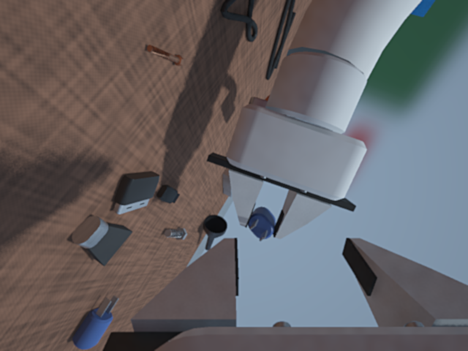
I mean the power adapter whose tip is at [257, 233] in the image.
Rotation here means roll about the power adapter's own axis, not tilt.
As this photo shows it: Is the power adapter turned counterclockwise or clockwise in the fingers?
Clockwise
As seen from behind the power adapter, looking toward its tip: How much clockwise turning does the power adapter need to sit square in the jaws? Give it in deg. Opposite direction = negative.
+29
